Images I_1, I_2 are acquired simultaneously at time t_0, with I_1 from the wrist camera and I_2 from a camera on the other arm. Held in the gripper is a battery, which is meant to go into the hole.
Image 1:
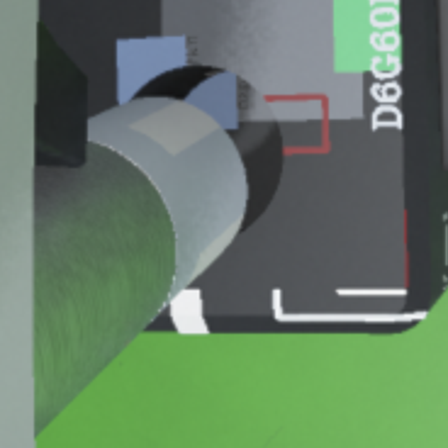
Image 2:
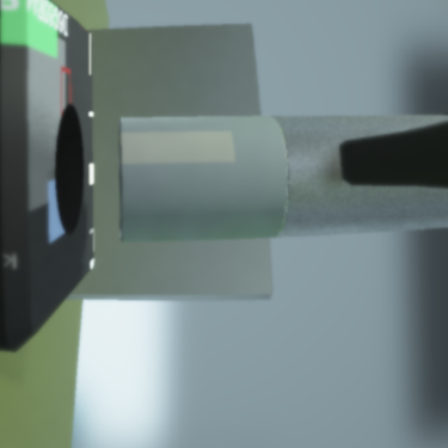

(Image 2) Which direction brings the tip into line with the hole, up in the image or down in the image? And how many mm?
Up, 2 mm
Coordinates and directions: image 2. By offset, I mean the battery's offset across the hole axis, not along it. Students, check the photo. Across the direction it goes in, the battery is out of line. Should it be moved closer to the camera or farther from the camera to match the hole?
Closer
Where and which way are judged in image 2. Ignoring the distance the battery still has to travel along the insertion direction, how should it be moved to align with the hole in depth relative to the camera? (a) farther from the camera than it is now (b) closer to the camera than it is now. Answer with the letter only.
b
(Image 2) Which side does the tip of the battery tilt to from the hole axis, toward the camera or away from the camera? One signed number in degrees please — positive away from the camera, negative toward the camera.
-8
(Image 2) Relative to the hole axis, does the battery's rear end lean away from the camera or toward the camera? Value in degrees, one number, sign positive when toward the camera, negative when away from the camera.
-8
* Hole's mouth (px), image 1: (196, 154)
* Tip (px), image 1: (160, 186)
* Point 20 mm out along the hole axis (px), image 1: (127, 164)
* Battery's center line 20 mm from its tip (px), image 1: (87, 236)
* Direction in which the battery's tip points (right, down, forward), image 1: [0.16, -0.34, 0.93]
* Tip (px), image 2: (118, 180)
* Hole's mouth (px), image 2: (70, 169)
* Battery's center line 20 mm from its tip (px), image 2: (252, 177)
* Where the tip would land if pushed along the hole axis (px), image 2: (75, 179)
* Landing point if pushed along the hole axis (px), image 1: (181, 181)
